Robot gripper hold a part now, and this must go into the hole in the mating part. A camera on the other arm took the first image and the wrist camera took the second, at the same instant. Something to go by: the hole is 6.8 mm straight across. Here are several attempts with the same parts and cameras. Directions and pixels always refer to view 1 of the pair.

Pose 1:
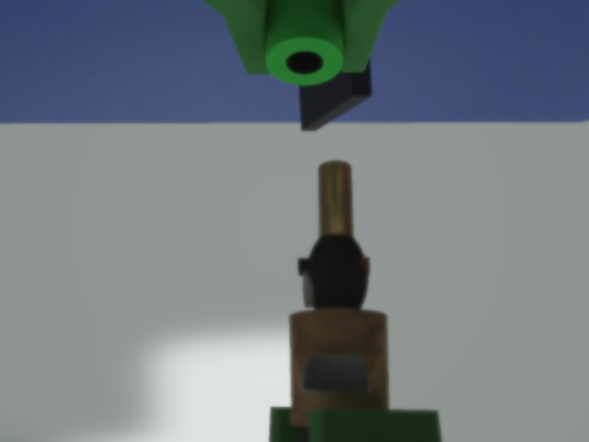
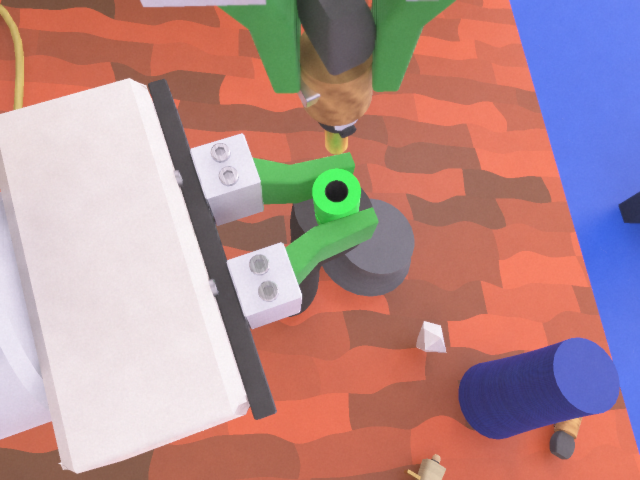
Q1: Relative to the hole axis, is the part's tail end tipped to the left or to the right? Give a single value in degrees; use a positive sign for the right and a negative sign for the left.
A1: 0

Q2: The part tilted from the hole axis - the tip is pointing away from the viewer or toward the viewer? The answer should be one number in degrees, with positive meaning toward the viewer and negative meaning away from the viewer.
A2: 0

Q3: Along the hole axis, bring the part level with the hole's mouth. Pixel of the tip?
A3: (332, 69)

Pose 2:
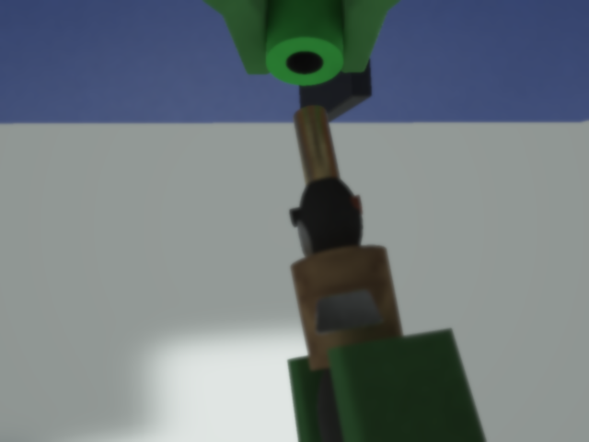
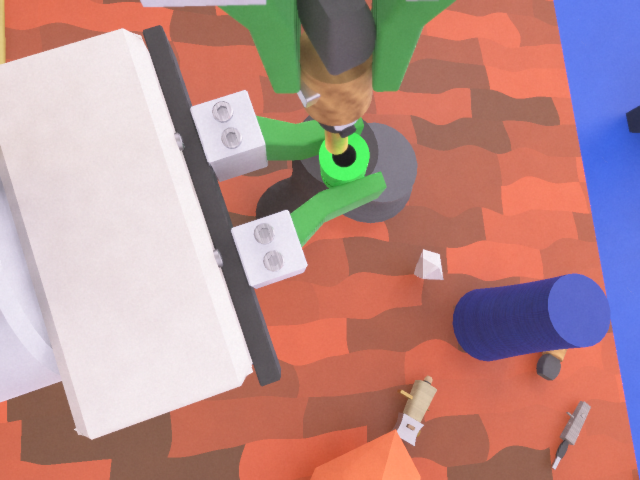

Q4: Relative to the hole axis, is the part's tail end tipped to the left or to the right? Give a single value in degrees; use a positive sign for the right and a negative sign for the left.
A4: 10

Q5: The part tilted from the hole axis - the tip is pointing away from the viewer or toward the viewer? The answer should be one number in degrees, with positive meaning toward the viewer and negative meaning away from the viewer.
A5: 3

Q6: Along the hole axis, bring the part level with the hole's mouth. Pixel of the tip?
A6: (309, 55)

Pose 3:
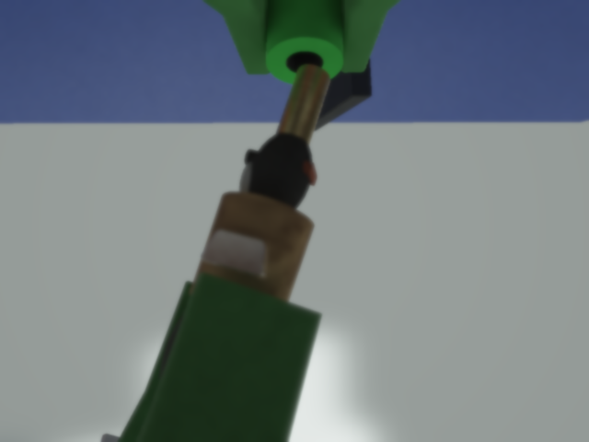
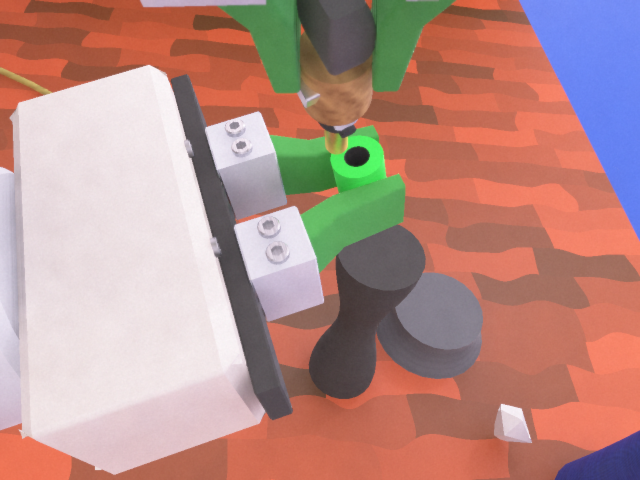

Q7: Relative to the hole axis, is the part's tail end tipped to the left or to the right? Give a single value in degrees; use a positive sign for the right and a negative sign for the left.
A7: -17

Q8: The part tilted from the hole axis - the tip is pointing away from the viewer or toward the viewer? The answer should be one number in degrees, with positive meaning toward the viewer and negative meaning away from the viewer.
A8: 3

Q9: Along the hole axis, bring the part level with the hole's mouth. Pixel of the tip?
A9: (314, 47)
